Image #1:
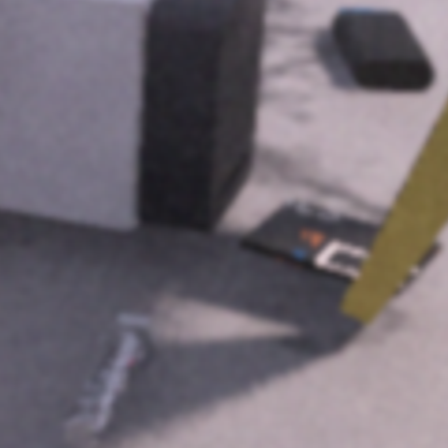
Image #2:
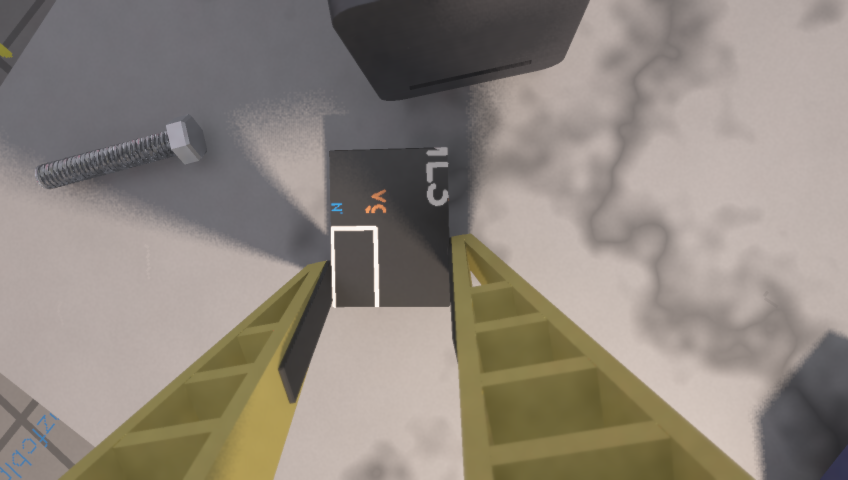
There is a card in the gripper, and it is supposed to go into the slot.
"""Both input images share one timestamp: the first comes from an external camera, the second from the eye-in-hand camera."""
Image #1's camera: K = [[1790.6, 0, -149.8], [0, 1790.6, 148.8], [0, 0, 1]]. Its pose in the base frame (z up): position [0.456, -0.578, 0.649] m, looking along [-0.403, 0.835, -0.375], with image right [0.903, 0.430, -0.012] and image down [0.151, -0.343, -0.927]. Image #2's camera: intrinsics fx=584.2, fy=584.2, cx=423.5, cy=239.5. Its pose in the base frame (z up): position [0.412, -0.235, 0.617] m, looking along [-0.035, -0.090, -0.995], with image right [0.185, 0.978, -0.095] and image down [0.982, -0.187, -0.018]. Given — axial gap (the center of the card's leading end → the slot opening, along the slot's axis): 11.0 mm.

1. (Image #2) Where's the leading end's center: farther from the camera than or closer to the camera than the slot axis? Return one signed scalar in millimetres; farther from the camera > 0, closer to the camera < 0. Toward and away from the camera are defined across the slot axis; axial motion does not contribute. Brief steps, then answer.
Image #2: leading end at (388, 149), slot at (469, 75)
Image #1: leading end at (264, 222), slot at (233, 175)
Let g be the gap along the axis, d the offset away from image #2's camera, and s the offset to the right in image #2
s ≈ -18.8 mm
In image #2 it looks 10.6 mm out along the axis: 0.96 g + 0.28 d + 0.02 s = 10.6
In image #1 it looks 8.2 mm across the axis (down is positive): 0.94 d - 0.35 s = 8.2
Solving: g = 10.9 mm, d = 1.7 mm
=> 1.7
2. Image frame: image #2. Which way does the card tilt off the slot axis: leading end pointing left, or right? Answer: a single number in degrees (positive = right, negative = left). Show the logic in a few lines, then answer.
Leading end at (388, 149)
30 mm back along its center line: (391, 296)
If it were straight, that would be at (415, 295)
The difference has a component of 25.3 px left
At about 4.92 px/mm, that's 25.3 / 4.92 = 5.1 mm
Its tail end leans asin(5.1 / 30) = 10° that way, so its leading end points right
=> 10
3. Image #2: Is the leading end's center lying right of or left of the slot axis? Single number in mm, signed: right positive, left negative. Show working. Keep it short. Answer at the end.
Leading end at (388, 149), slot at (469, 75)
Gap along the axis ≈ 11.0 mm
Pushed straight in, it lands at (378, 96)
Its miss has a component of 93.6 px left
Scale that way ≈ 4.98 px/mm
Offset = 93.6 / 4.98 = 18.8 mm
=> -18.8
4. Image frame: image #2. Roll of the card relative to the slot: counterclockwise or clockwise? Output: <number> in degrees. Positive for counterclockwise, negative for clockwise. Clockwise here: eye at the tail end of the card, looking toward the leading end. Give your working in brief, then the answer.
Across its leading end, its midline runs from (330, 150) to (447, 147)
Matched to the slot, that would run from (330, 150) to (447, 147)
So it's rolled about 0°
=> 0
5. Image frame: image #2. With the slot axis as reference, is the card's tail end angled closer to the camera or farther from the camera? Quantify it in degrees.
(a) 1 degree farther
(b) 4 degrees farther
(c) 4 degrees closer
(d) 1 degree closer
b
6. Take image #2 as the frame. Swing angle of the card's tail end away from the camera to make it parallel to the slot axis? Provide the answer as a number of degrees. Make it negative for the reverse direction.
-4
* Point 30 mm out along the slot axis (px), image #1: (379, 198)
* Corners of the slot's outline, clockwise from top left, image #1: (248, 149), (247, 161), (218, 203), (219, 191)
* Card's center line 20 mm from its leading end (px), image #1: (360, 251)
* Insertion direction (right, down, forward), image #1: [-0.90, -0.15, 0.40]
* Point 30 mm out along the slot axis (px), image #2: (498, 223)
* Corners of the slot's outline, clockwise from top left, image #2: (408, 86), (531, 59), (530, 64), (410, 90)
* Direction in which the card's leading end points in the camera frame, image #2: [-0.02, -1.00, -0.04]
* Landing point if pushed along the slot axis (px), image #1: (209, 213)
